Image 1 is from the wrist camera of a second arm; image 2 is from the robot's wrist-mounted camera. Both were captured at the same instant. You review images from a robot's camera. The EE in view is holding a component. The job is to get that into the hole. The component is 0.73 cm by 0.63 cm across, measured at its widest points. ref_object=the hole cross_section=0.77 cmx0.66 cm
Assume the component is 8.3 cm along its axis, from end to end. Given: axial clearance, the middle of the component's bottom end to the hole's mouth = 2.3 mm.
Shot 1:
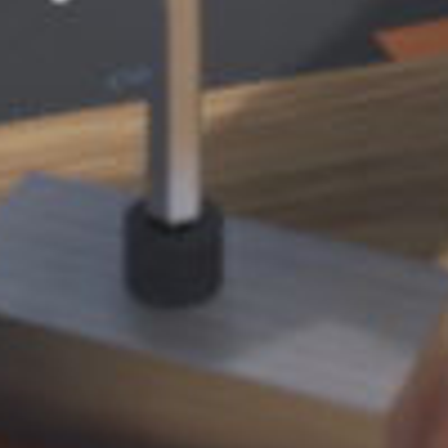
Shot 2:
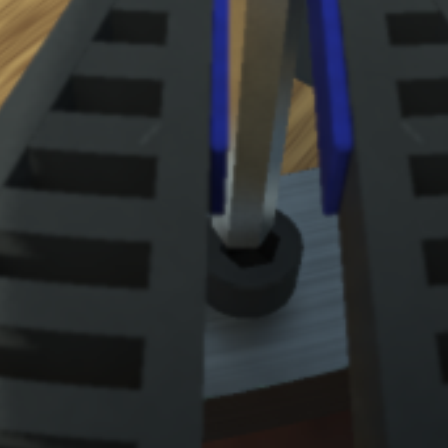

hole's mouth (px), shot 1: x=173, y=217
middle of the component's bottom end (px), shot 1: x=174, y=208
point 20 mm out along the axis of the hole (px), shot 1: x=173, y=82
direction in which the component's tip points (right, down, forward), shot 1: [0.04, 0.79, 0.61]
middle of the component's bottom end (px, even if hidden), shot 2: x=242, y=227
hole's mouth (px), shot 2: x=250, y=244
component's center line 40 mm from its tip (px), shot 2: x=261, y=30
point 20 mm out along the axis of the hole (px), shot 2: x=258, y=163
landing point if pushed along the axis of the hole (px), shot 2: x=241, y=236
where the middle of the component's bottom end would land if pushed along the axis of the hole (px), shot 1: x=174, y=224

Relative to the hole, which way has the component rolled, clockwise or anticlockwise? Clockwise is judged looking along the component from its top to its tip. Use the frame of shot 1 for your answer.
clockwise

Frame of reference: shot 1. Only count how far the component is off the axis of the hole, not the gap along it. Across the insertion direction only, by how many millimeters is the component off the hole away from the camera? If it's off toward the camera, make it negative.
-1.6 mm

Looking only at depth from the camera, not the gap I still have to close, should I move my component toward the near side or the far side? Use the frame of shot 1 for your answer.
Toward the far side.

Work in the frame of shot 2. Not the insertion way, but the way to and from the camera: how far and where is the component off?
1.1 mm too far from the camera

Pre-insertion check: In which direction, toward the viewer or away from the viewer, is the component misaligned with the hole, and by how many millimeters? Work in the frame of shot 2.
Away from the viewer, 1.1 mm

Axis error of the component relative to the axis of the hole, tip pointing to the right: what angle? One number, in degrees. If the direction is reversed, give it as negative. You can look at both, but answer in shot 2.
0
